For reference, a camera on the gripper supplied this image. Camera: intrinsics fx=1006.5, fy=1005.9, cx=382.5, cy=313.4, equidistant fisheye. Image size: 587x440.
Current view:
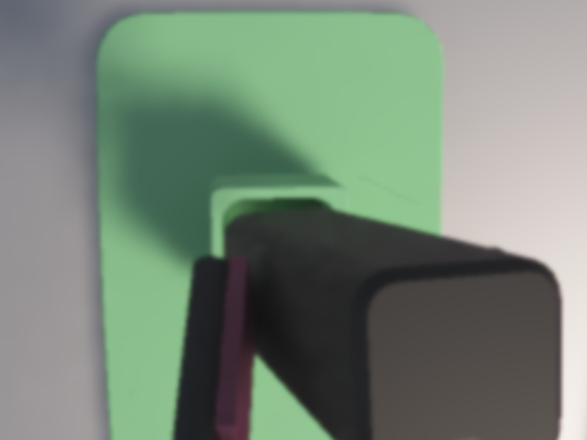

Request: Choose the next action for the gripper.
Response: Swing the gripped peg's tail end 8 degrees to the left and 2 degrees toward the bottom of the picture, pivoting on its tip. Twist it 2 degrees clockwise, as seen from its tail end. Shift the gripped peg 0.12 cm toward the bottom of the picture. Then guide it straight in.
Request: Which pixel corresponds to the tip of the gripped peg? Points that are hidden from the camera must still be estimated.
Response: (286,272)
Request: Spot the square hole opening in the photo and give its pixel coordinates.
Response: (280,255)
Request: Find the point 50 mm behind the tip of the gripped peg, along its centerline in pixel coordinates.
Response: (398,337)
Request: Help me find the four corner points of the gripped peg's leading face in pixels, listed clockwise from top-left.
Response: (228,220), (337,213), (342,321), (235,331)
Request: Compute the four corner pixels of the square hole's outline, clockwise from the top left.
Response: (221,198), (337,196), (337,310), (223,313)
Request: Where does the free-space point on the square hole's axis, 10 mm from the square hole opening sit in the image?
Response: (283,264)
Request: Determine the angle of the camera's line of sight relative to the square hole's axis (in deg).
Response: 9 degrees
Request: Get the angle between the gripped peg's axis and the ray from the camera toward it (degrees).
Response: 14 degrees
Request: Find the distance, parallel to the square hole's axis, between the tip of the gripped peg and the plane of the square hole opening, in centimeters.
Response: Unclear from nearly end-on: probably 1.00 to 2.80 cm. A side view would settle it.
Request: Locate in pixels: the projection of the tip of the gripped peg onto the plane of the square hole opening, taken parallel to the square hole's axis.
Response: (277,248)
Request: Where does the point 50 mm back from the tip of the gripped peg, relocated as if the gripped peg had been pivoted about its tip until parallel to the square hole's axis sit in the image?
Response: (321,360)
